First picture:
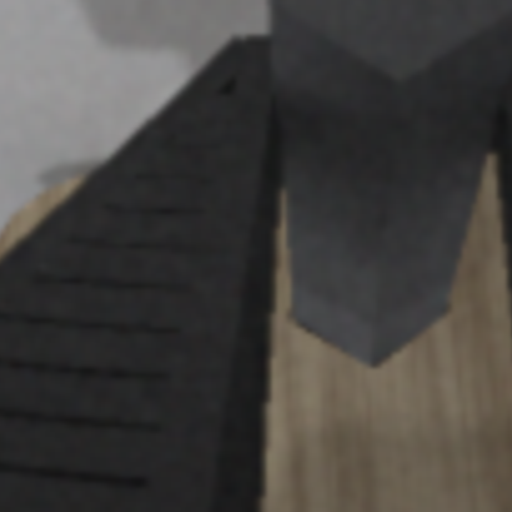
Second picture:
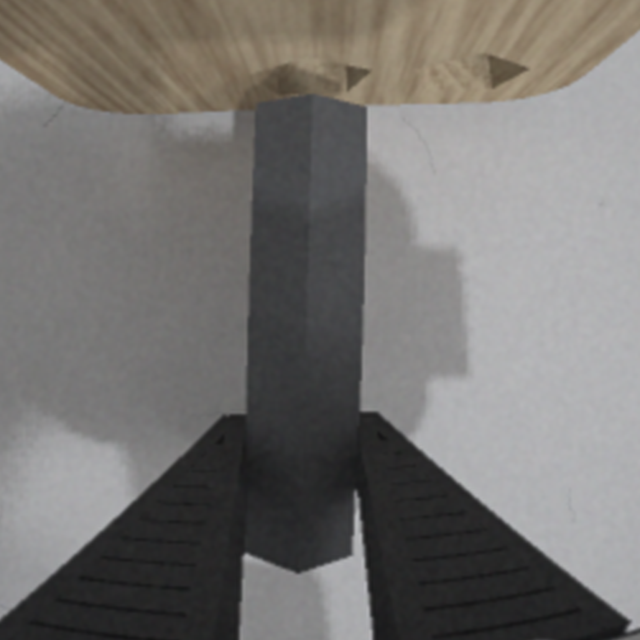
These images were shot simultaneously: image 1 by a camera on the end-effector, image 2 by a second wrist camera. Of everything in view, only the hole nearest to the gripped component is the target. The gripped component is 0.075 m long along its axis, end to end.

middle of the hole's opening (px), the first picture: x=368, y=291
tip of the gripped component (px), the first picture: x=368, y=297
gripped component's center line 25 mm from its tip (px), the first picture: x=375, y=226
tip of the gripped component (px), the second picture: x=311, y=109
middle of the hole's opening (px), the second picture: x=310, y=78
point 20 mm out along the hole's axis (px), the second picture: x=314, y=194
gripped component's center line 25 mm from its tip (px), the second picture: x=307, y=262
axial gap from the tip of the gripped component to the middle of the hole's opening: 6 mm
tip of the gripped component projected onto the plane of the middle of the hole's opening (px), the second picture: x=310, y=73
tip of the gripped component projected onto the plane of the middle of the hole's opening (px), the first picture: x=369, y=311
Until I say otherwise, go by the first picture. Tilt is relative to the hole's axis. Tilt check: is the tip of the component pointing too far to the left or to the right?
left
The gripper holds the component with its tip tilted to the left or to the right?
The tip is tilted to the left.
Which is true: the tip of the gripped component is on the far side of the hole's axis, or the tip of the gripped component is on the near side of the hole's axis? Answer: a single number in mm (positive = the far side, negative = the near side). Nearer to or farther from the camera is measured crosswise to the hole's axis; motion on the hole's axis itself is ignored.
-3
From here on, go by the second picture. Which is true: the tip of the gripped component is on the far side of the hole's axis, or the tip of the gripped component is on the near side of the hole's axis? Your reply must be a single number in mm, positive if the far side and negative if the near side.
-3
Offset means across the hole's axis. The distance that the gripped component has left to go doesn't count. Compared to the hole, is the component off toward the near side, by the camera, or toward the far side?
Toward the near side, 3 mm.
